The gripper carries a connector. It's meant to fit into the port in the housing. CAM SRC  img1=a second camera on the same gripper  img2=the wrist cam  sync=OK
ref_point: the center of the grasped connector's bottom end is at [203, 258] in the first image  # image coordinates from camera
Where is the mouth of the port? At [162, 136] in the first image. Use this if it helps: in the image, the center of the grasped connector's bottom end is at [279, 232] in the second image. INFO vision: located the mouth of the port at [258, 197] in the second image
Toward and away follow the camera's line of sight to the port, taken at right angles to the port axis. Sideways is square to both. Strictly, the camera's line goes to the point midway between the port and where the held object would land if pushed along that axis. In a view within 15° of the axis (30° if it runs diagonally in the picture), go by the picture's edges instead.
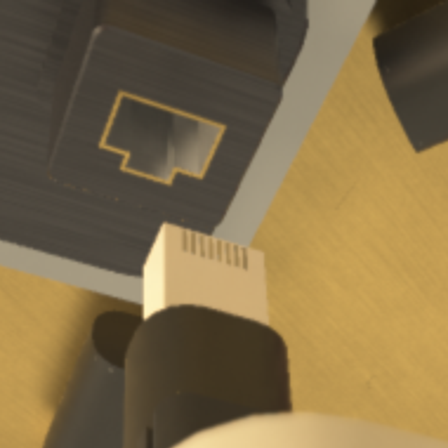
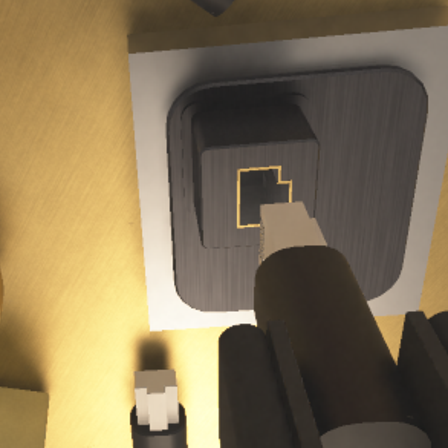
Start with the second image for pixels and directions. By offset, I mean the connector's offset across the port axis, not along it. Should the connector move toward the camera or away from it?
away

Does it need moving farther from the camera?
Yes.

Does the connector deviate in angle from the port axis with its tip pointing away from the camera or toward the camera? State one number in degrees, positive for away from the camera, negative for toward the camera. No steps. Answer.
0

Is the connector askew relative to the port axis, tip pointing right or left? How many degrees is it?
0°

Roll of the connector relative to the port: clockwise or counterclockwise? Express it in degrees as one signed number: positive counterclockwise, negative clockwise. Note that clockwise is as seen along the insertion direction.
0

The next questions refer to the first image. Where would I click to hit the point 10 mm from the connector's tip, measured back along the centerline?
[205, 321]

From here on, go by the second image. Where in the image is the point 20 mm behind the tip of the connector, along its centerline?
[307, 311]

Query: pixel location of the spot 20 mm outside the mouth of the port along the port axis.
[278, 258]

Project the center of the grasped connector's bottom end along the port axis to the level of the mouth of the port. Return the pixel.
[259, 175]

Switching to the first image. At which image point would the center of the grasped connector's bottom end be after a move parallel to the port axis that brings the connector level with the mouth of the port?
[200, 149]

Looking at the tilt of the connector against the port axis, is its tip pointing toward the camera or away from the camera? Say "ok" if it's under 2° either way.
ok
